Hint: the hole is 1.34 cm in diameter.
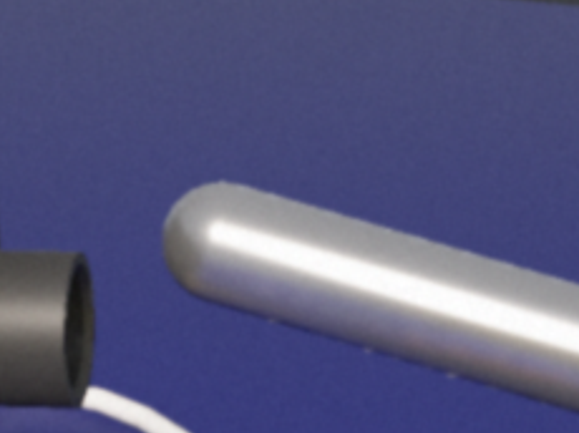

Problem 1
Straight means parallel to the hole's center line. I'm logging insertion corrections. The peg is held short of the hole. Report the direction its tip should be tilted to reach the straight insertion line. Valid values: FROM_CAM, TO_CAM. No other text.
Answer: TO_CAM
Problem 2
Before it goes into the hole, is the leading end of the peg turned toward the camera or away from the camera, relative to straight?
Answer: away
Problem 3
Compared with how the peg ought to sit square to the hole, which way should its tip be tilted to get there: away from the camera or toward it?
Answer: Toward it
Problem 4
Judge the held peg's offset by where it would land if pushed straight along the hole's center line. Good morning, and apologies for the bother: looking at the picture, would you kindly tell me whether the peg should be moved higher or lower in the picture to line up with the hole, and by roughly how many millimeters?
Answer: Lower, by 12 mm
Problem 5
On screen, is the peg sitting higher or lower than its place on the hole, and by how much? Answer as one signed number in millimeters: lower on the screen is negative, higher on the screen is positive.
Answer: +12 mm
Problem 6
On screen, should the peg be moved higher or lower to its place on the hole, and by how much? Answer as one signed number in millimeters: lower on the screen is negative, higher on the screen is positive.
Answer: -12 mm
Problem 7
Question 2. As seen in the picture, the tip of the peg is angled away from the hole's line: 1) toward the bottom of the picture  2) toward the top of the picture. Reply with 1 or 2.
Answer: 2
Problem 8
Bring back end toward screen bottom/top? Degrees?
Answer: Toward screen top, 15°
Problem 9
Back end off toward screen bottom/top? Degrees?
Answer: Toward screen bottom, 15°
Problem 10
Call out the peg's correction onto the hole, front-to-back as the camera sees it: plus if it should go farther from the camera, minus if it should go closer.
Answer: +5 mm
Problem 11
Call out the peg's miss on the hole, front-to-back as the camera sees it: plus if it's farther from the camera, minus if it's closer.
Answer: -5 mm
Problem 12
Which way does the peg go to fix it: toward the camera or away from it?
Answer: Away from the camera, 5 mm.
